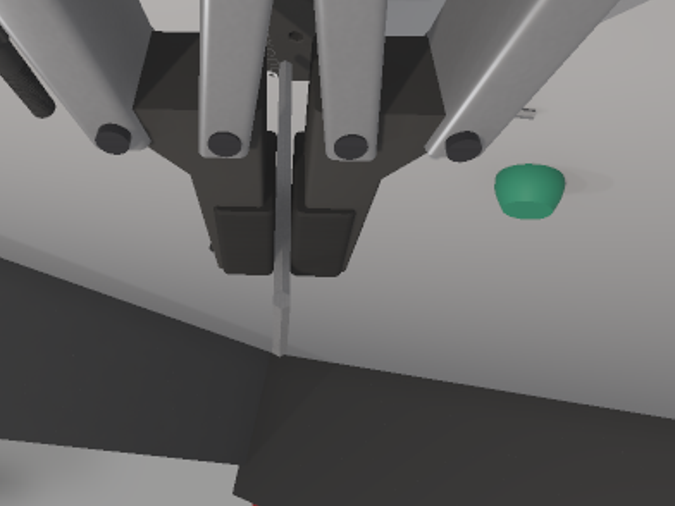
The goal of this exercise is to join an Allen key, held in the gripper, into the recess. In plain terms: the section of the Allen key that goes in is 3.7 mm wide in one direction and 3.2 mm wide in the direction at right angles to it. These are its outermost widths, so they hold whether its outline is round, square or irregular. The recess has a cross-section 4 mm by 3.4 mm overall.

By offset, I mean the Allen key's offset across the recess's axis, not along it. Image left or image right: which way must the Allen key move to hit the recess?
Image right
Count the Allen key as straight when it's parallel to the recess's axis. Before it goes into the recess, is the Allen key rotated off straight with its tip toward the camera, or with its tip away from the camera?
It's rotated with its tip away from the camera.
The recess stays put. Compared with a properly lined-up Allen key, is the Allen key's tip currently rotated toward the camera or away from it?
The tip is rotated 16° away from the camera.
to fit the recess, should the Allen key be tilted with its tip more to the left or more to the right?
right
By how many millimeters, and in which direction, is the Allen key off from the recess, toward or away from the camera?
3 mm away from the camera
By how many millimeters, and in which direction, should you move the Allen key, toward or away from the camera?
3 mm toward the camera
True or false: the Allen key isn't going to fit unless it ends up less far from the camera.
True
